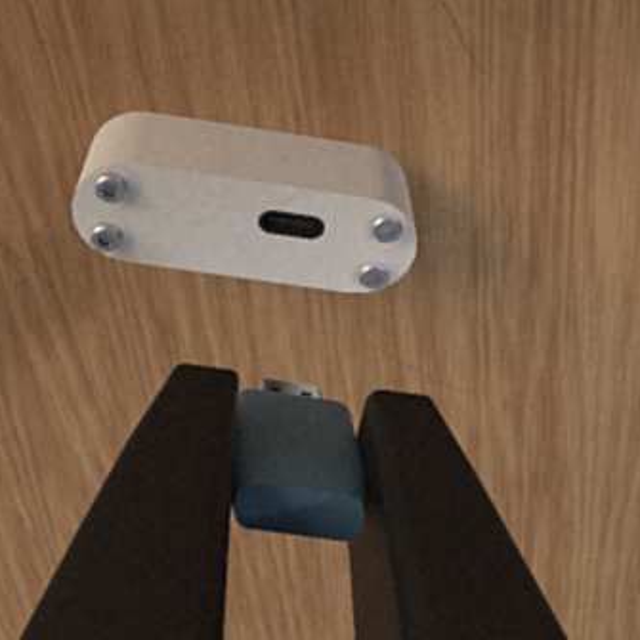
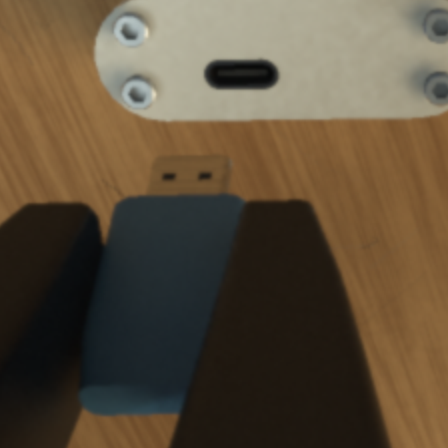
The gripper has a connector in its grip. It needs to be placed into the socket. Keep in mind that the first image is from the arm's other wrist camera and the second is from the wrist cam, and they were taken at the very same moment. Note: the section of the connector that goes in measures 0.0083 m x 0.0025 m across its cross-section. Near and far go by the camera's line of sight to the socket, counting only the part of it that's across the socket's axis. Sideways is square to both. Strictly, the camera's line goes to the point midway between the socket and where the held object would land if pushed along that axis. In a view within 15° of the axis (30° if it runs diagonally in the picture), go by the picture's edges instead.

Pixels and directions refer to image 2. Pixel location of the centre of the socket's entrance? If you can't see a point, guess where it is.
(241, 74)

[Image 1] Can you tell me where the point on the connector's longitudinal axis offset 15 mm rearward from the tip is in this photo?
(293, 445)

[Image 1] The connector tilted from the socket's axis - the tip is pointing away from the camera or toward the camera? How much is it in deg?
22° away

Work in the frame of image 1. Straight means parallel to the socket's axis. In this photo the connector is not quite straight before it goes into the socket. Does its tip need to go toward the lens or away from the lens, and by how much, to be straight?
Toward the lens, 22°

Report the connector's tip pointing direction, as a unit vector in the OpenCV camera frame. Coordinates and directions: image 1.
[-0.04, -0.18, 0.98]

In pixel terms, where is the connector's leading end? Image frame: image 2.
(193, 162)

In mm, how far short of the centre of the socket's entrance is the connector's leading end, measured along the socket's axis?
33.5 mm

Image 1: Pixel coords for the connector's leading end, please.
(288, 390)

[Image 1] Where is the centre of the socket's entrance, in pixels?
(291, 224)

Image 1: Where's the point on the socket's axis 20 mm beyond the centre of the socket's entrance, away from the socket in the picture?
(290, 310)

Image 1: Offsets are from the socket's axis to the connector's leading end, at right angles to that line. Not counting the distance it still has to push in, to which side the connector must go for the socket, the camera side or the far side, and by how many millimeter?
To the camera side, 1.4 mm.

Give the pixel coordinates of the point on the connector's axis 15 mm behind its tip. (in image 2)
(173, 273)

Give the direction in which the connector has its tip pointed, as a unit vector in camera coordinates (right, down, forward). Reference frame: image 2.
[-0.03, -0.70, 0.72]

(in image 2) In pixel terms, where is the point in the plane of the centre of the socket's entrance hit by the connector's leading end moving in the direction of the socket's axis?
(241, 64)

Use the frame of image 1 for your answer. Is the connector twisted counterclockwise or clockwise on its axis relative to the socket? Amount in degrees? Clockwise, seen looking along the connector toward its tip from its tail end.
0°

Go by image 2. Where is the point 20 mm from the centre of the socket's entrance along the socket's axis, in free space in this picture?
(215, 128)

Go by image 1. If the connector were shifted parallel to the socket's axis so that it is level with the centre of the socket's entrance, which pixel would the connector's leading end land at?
(289, 232)

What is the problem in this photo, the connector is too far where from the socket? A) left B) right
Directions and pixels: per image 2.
A

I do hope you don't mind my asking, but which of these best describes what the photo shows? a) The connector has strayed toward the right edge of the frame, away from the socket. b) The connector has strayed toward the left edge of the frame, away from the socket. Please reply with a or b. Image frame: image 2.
b
